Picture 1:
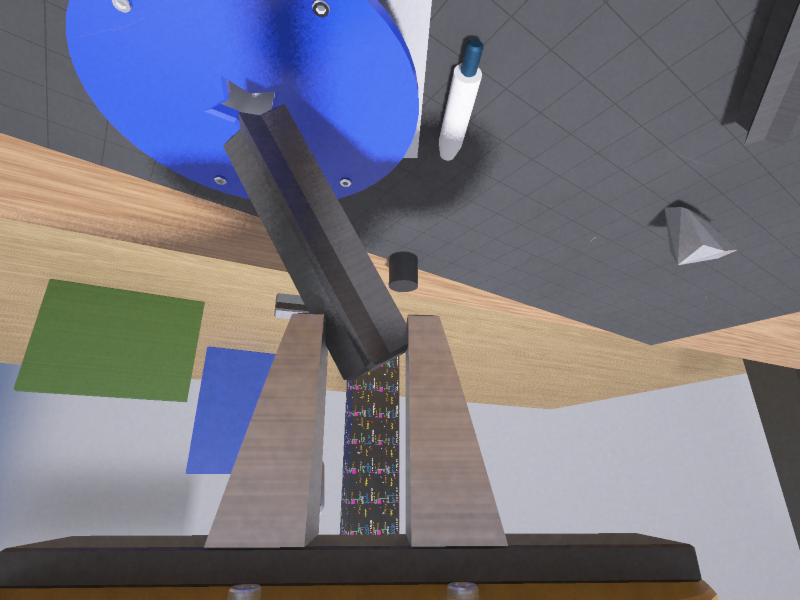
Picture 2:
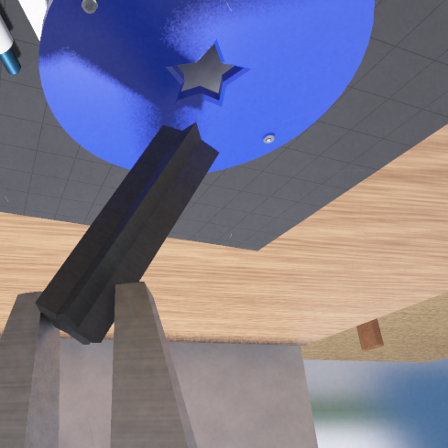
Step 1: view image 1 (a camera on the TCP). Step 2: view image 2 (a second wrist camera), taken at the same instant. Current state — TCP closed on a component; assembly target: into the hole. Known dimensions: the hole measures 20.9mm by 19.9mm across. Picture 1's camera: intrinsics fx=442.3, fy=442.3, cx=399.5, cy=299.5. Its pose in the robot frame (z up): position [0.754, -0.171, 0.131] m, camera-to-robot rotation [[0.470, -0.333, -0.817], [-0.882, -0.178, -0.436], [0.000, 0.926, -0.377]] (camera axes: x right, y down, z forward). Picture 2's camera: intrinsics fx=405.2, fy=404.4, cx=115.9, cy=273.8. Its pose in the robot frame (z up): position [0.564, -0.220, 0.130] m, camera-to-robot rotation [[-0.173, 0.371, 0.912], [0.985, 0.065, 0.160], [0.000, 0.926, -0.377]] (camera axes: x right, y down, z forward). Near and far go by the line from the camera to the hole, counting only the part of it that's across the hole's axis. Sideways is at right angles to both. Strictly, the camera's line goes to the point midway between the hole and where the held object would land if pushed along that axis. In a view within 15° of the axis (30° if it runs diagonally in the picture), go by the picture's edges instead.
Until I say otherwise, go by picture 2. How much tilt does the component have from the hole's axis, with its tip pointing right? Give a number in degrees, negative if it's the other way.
29
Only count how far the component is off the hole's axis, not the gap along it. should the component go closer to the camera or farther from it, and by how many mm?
closer to the camera, 9.5 mm
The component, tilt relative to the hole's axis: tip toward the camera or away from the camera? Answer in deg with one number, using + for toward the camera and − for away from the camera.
-10
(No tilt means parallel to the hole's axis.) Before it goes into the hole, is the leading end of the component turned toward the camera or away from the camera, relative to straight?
away
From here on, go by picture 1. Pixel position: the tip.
(257, 127)
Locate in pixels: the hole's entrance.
(249, 112)
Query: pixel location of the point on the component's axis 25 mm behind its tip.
(301, 208)
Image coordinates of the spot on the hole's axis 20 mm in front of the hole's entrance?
(240, 168)
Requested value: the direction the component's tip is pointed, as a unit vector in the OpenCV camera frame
[-0.48, -0.86, 0.16]
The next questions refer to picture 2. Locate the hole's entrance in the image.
(205, 79)
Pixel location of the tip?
(190, 143)
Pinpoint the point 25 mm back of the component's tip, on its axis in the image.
(150, 202)
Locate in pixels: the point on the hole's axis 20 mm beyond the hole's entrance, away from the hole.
(211, 133)
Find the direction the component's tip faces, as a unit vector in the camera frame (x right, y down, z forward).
[0.51, -0.79, 0.34]
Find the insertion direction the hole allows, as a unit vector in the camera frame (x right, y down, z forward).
[0.00, -0.93, 0.38]
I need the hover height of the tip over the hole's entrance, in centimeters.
1.43
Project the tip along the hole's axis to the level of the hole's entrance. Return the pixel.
(187, 107)
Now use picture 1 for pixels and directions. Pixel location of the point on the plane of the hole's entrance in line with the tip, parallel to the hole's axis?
(264, 86)
